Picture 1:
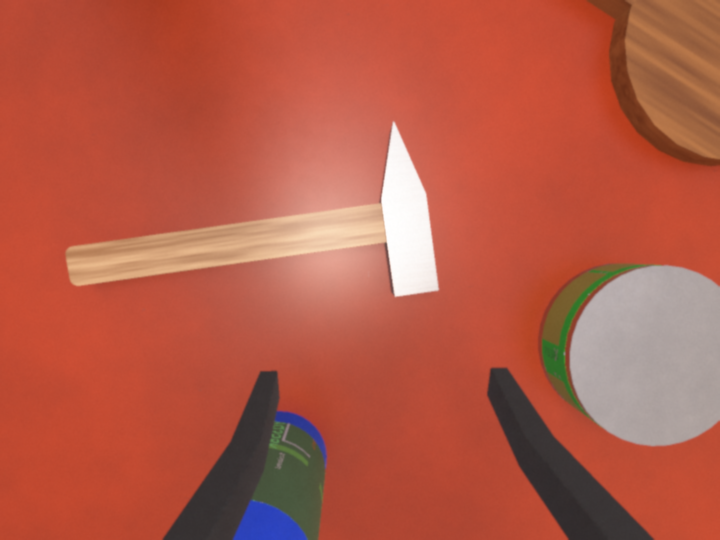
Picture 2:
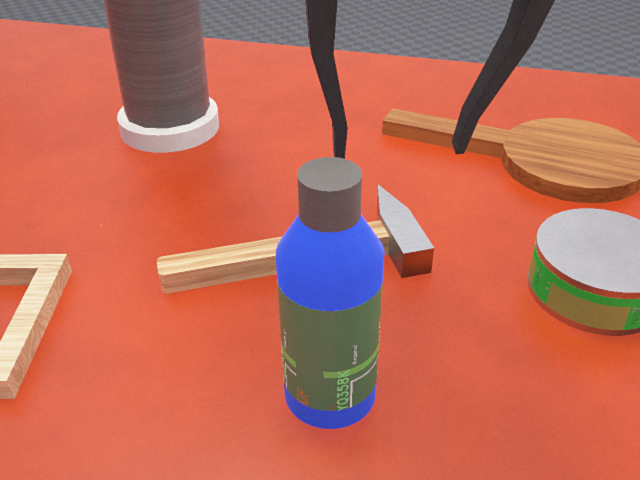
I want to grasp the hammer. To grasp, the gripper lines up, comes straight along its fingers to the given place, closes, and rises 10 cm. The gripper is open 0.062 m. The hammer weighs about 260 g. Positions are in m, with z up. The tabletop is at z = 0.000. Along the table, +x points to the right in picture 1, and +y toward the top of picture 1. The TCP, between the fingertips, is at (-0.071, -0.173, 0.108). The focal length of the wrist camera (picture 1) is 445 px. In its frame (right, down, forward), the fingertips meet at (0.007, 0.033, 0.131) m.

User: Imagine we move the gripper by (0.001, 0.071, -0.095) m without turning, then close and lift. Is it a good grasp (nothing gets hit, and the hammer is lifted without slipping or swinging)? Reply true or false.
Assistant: true

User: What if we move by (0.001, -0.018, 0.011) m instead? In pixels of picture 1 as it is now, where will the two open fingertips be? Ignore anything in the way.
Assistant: (275, 461) and (502, 457)

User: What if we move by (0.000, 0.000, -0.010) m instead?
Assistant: (283, 376) and (478, 373)
